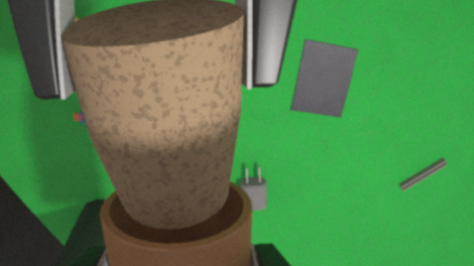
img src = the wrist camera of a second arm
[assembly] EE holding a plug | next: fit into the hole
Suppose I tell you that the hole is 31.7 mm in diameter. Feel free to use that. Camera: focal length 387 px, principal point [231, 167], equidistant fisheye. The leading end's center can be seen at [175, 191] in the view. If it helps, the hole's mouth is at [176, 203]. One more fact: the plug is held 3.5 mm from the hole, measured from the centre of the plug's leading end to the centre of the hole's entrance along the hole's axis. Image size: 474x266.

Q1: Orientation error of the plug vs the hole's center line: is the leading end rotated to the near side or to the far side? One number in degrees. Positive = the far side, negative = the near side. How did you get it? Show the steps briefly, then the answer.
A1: If it were straight, the plug would be seen about 62° from end-on
It's seen about 51° from end-on
Its tail end leans 62 - 51 = 11° to the near side, so its leading end points to the far side
Answer: 11
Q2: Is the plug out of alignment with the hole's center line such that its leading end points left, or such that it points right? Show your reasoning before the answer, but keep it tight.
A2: Leading end at [175, 191]
30 mm back along its center line: [157, 67]
If it were straight, that would be at [169, 59]
The difference has a component of 11.4 px left
At about 5.1 px/mm, that's 11.4 / 5.1 = 2.2 mm
Its tail end leans asin(2.2 / 30) = 4° that way, so its leading end points right
Answer: Right
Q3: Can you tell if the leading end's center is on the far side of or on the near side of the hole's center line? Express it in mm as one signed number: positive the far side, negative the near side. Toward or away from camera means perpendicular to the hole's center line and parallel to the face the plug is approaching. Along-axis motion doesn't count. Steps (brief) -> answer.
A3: Leading end at [175, 191], hole at [176, 203]
Gap along the axis ≈ 3.5 mm
Pushed straight in, it lands at [176, 204]
Its miss has a component of 0.4 px to the near side
Scale that way ≈ 2.14 px/mm
Offset = 0.4 / 2.14 = 0.2 mm
Answer: -0.2
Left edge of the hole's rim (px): [109, 207]
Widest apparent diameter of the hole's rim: 135 px
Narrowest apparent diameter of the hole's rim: 69 px
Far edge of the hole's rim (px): [174, 174]
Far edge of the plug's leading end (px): [172, 160]
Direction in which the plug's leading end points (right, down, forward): [0.03, 0.81, 0.59]
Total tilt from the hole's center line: 12°
